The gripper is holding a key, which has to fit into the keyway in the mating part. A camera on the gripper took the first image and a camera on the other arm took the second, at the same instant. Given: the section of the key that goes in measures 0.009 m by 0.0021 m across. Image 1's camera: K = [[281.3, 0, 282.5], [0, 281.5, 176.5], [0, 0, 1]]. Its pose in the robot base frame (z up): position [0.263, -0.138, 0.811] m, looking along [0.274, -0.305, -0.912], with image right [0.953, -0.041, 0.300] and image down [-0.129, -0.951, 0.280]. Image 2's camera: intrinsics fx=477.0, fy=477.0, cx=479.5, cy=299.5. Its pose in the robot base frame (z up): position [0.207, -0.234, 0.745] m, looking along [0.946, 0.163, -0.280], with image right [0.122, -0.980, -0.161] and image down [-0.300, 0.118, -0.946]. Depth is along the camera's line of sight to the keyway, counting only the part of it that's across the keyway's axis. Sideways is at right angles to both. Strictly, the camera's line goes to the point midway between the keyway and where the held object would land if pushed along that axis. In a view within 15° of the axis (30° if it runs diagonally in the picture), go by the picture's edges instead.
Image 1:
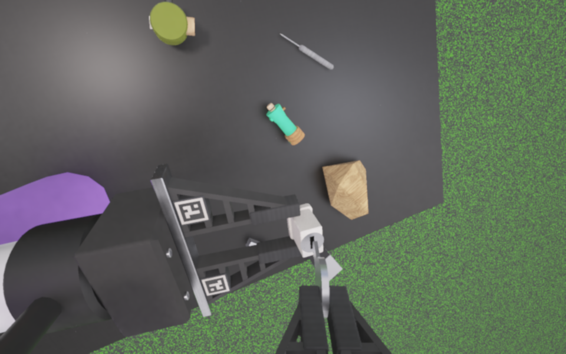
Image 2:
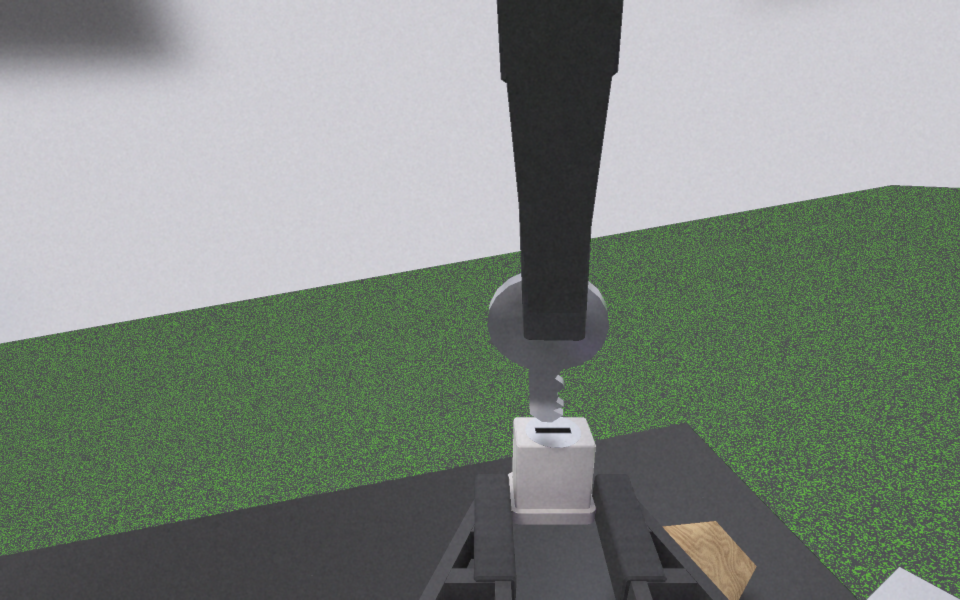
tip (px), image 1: (314, 244)
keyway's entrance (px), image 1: (312, 242)
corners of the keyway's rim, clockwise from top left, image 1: (309, 237), (314, 235), (314, 247), (310, 249)
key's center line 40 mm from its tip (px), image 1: (323, 298)
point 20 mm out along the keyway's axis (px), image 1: (325, 266)
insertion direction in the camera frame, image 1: [-0.28, -0.44, 0.86]
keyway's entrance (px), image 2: (553, 430)
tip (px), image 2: (547, 419)
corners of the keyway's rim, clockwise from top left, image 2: (534, 427), (570, 427), (571, 433), (535, 433)
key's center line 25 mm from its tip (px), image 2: (547, 348)
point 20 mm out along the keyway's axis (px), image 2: (556, 364)
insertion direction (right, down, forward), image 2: [0.00, 0.94, 0.33]
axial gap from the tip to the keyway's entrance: 4 mm
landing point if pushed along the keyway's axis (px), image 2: (546, 430)
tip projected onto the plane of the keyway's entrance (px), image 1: (312, 240)

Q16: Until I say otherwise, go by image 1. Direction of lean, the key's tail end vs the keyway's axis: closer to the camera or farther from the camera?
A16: closer

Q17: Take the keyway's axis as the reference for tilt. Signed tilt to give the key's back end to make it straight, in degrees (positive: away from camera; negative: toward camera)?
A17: +10°

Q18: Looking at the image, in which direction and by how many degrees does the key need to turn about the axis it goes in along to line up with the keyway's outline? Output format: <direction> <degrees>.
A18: counterclockwise 8

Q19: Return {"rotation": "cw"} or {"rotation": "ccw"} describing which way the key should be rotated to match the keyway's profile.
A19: {"rotation": "ccw"}

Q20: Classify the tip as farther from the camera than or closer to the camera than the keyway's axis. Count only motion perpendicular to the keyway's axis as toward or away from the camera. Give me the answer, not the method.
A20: closer

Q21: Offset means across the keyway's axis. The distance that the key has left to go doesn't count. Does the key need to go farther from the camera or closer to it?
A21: Farther from the camera, by 2 mm.
